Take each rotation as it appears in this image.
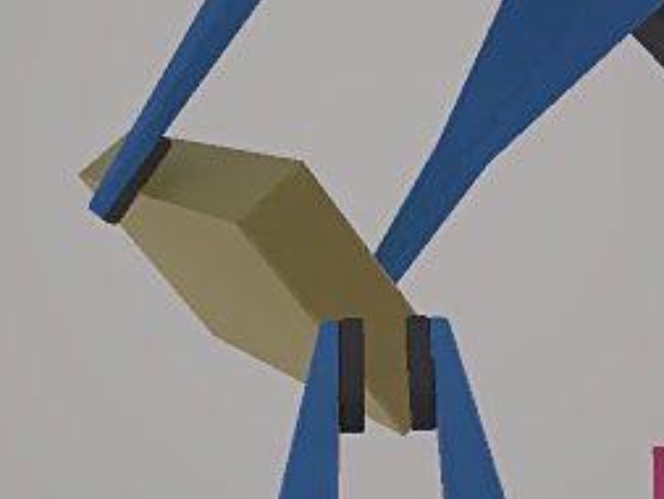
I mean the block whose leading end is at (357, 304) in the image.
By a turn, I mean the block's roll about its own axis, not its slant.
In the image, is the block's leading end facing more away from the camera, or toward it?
toward
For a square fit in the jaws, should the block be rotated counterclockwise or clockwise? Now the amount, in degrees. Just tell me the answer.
counterclockwise, 14.6°
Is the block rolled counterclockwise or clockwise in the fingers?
clockwise
